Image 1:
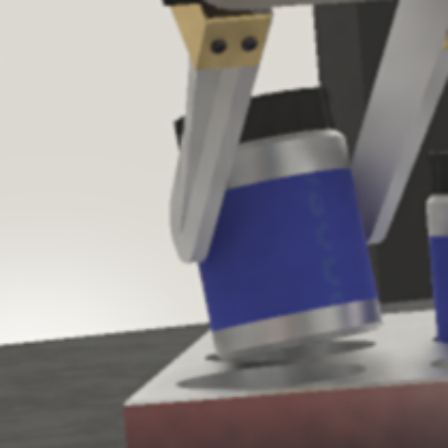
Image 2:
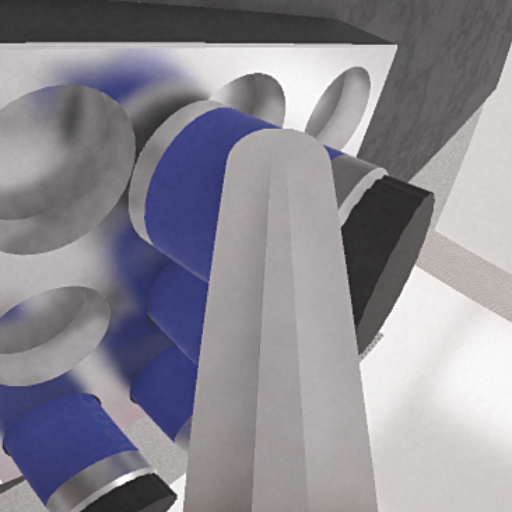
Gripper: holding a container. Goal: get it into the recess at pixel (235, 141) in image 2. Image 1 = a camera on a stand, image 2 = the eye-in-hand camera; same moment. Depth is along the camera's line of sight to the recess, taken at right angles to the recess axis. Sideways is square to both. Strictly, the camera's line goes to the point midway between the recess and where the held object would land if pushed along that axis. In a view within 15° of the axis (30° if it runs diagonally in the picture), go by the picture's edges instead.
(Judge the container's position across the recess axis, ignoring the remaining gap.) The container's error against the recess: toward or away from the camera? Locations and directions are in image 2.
Toward

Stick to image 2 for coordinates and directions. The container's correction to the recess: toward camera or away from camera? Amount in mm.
Away from camera, 17 mm.

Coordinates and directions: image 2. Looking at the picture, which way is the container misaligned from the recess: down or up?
Down

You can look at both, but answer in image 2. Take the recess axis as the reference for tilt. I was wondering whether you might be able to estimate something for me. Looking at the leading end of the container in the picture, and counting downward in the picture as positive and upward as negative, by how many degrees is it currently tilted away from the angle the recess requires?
+9°

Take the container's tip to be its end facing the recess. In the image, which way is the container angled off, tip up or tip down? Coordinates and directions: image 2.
Tip down

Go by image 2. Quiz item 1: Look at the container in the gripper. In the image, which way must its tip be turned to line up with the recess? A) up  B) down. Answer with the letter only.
A
